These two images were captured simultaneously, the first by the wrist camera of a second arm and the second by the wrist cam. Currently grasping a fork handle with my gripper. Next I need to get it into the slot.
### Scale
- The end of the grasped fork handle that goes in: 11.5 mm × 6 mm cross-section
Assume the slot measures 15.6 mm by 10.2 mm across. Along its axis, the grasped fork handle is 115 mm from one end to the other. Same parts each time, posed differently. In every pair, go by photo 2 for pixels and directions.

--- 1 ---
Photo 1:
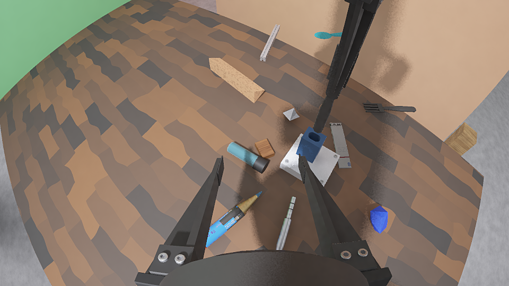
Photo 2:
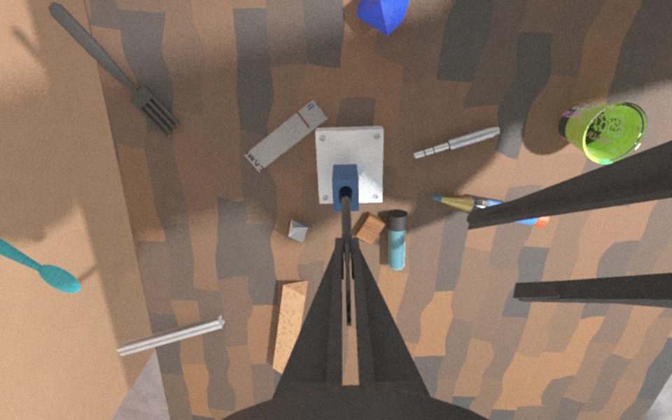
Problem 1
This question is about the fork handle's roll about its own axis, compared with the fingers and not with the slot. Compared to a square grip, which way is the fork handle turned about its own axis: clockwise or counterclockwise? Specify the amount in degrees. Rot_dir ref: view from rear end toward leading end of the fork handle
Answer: 0 degrees
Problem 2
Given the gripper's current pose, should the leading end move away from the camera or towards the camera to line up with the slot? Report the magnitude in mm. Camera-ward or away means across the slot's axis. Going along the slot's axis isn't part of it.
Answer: 0 mm
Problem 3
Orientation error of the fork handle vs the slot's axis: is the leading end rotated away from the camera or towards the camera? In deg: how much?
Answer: 0 degrees
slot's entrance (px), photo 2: x=345, y=195
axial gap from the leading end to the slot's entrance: 12 mm

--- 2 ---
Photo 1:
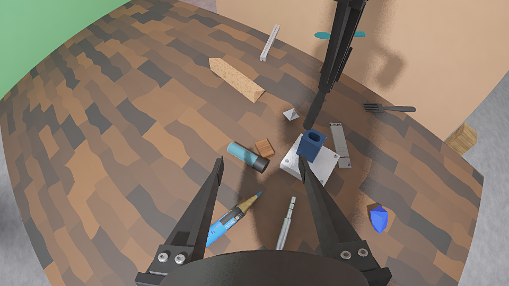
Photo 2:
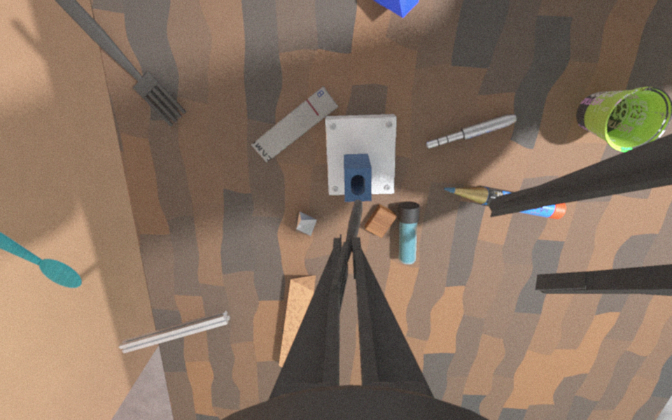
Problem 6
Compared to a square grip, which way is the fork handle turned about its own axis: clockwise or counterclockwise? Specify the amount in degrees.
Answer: 0 degrees
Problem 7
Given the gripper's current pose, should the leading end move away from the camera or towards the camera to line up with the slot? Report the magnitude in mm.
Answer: 12 mm towards
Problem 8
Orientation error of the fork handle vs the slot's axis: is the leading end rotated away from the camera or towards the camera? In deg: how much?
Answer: 3 degrees away
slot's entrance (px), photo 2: x=358, y=185
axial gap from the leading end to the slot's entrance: 7 mm

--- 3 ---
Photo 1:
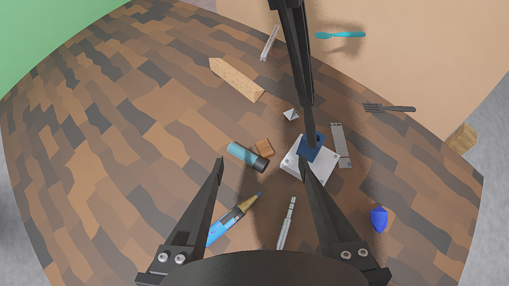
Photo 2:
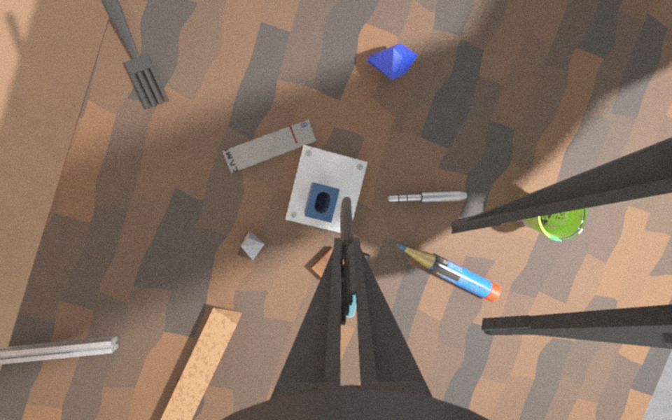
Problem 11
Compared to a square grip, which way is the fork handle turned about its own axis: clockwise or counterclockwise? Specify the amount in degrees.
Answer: 16 degrees clockwise
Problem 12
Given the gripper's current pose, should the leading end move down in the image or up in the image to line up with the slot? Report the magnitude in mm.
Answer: 1 mm down
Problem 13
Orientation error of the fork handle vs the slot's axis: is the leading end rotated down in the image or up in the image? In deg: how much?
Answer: 19 degrees up
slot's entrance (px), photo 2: x=322, y=202
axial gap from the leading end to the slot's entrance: 3 mm

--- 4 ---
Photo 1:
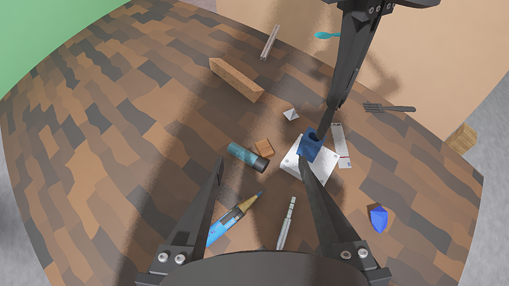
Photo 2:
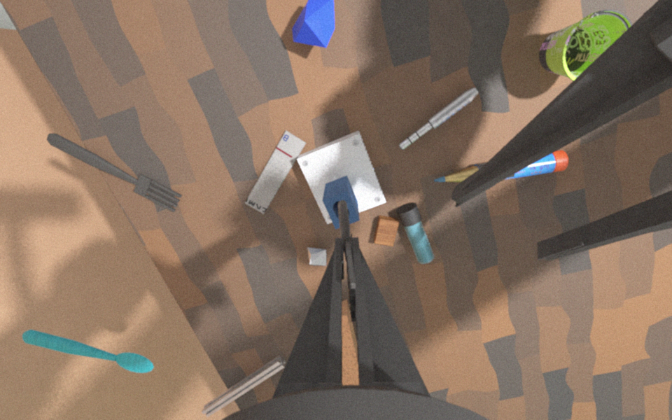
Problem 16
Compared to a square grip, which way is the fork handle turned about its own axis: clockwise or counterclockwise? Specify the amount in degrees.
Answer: 0 degrees
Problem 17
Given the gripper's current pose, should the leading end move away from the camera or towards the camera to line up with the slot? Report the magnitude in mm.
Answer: 6 mm away
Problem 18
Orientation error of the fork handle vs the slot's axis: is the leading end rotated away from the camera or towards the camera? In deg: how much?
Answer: 1 degree away
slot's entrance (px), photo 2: x=341, y=210
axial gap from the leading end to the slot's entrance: 7 mm

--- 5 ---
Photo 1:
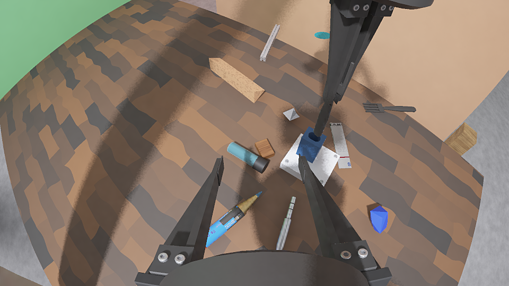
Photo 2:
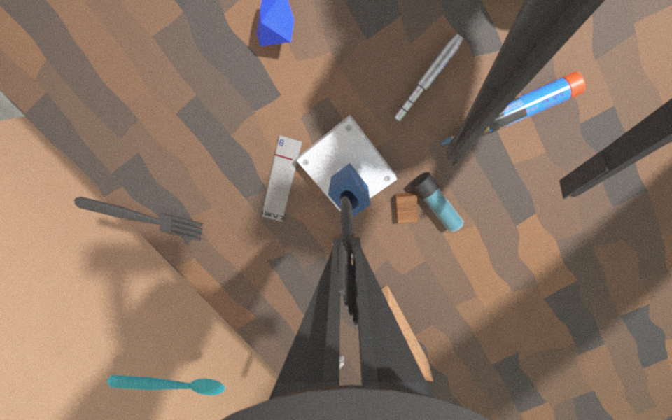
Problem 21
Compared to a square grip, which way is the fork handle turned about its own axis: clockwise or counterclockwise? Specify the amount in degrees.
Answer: 20 degrees counterclockwise
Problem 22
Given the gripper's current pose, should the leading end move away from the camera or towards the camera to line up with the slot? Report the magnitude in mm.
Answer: 0 mm
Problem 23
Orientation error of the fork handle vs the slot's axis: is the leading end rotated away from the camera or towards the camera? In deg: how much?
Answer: 0 degrees
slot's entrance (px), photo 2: x=349, y=199
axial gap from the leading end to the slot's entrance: 4 mm

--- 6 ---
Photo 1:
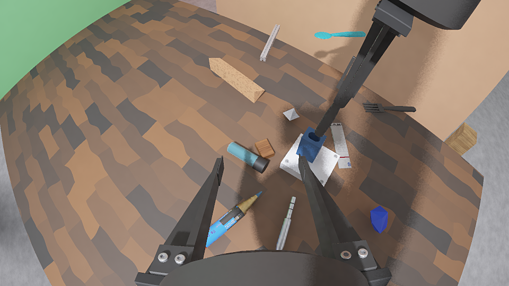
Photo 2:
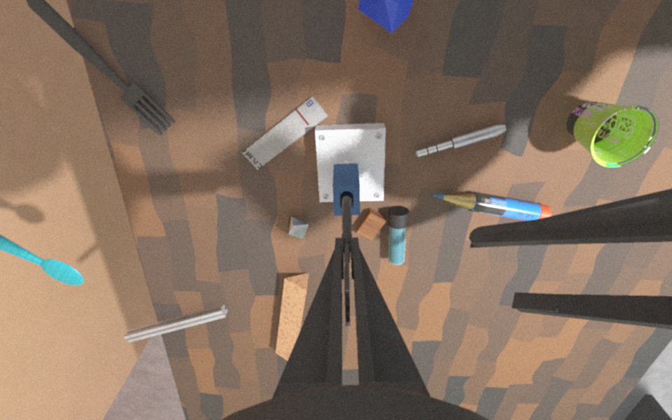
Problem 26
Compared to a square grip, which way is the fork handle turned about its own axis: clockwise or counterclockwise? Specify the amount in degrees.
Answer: 0 degrees
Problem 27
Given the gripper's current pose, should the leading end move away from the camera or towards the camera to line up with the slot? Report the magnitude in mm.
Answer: 3 mm away
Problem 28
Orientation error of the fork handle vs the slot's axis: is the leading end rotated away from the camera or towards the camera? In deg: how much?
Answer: 6 degrees away
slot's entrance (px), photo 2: x=346, y=200
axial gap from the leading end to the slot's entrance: 7 mm
